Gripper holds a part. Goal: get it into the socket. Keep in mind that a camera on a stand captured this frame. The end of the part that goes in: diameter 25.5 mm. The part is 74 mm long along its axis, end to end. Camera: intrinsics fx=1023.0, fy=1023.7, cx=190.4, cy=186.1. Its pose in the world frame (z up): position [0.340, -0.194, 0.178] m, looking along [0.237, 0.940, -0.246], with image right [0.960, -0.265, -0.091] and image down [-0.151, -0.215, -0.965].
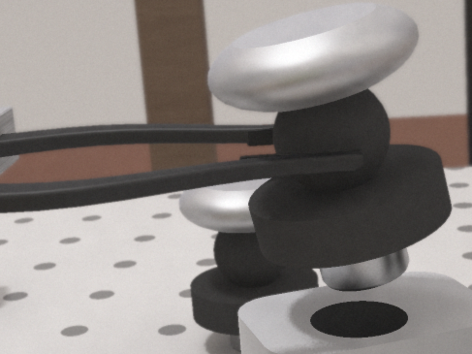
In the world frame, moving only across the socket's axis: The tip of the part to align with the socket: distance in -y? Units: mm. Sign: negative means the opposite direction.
6

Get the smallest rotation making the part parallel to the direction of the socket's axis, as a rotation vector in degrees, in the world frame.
[0, 11, 0]

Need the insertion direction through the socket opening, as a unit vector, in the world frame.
[0.00, 0.00, -1.00]

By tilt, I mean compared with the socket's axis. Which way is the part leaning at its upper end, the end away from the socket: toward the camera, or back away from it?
Toward the camera

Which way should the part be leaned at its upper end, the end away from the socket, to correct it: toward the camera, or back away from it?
Back away from it

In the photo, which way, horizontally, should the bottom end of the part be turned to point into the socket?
Left

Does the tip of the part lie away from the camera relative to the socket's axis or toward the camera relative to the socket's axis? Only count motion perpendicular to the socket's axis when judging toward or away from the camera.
away
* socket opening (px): [358, 318]
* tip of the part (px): [366, 271]
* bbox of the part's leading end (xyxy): [325, 253, 408, 291]
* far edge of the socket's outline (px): [358, 300]
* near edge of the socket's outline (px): [359, 337]
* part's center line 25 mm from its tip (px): [345, 192]
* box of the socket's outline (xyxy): [310, 300, 408, 337]
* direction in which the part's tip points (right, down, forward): [0.28, 0.92, 0.29]
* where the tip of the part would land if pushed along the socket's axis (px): [368, 308]
